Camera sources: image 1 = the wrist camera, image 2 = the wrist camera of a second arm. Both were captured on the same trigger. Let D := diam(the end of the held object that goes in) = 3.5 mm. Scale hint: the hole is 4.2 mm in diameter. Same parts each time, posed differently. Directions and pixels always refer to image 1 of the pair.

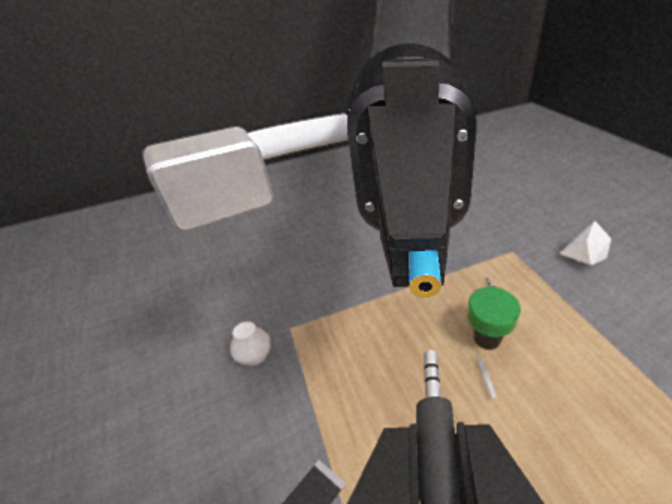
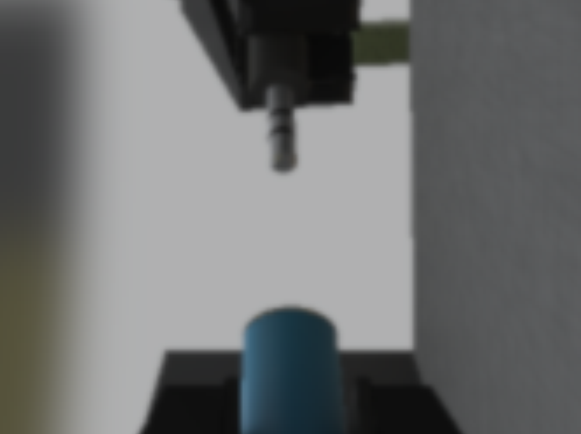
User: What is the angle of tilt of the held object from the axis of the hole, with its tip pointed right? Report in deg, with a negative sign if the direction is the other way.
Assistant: 0
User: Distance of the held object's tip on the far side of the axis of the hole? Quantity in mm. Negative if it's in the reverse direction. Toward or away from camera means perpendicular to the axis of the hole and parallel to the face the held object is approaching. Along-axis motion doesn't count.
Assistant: 0.0
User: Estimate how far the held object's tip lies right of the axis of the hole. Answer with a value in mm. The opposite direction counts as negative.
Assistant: 0.0
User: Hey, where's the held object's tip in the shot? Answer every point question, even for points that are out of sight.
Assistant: (430, 352)

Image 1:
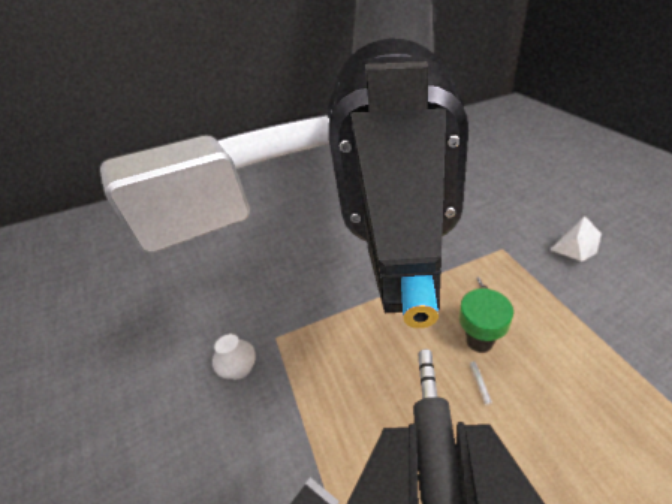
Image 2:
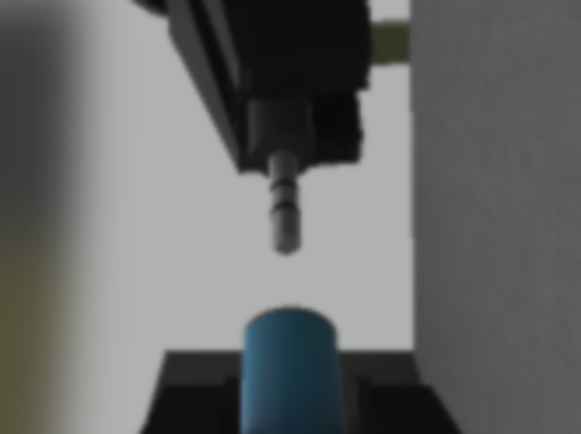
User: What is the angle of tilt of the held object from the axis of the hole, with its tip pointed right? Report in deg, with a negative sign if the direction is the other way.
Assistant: 0
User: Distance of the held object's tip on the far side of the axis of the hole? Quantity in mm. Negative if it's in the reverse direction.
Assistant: 0.0
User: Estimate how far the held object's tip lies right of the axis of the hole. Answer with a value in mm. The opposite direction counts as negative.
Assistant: 0.0
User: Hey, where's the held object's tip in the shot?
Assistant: (424, 352)

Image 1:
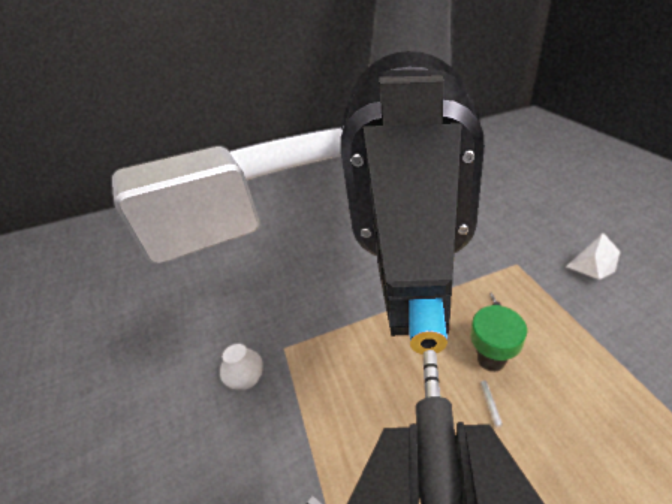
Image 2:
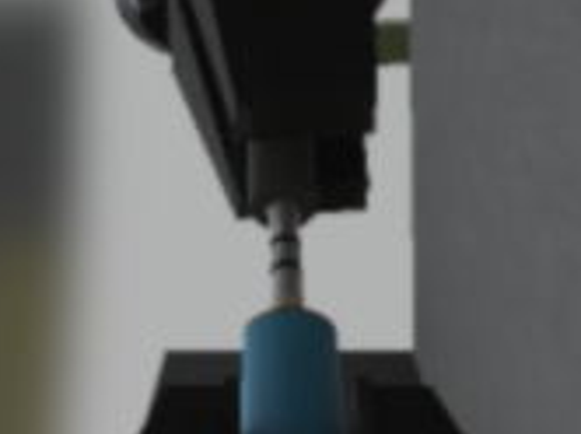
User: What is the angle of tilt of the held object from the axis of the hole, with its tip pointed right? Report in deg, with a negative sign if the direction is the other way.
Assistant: -1
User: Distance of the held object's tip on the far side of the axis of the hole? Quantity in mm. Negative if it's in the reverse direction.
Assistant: -0.1
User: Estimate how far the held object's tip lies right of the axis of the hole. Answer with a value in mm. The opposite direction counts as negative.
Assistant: 0.0
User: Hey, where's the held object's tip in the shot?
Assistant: (429, 352)

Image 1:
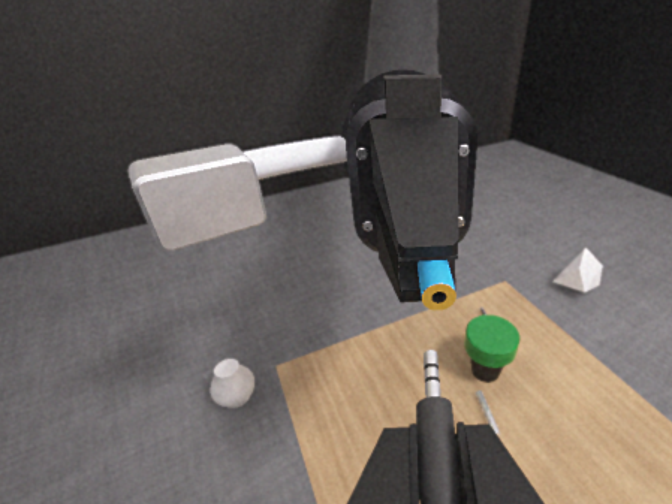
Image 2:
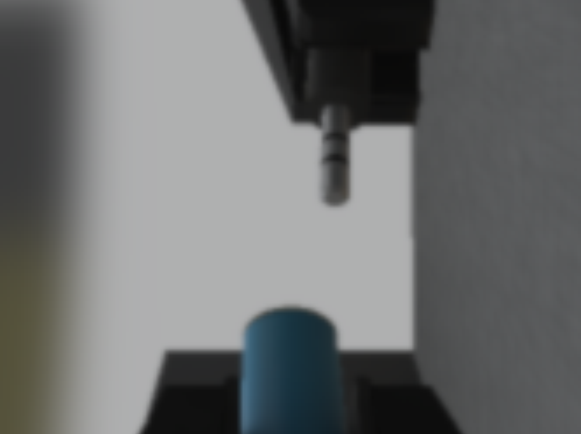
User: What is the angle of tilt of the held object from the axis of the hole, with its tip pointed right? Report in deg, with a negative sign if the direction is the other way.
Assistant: 3
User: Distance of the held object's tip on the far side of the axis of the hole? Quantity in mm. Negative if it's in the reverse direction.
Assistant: 4.8
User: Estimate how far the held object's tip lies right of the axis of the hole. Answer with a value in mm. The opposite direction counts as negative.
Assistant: -4.7
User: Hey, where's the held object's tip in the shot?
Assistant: (430, 352)
